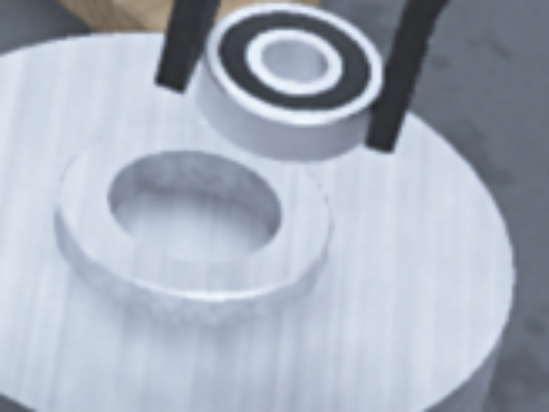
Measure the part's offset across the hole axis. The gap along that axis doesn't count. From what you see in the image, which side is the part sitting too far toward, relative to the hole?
The right
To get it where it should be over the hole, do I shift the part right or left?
left
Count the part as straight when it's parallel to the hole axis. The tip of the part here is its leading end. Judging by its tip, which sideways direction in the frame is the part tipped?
Left
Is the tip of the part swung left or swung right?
It's swung left.
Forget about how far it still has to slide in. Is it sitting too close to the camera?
Yes
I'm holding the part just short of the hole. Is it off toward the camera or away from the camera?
It's off toward the camera.
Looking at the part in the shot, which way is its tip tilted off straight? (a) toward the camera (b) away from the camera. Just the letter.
b
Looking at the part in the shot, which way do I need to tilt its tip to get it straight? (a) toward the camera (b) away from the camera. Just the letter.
a
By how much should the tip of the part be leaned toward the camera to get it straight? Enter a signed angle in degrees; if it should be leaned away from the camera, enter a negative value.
3.3°
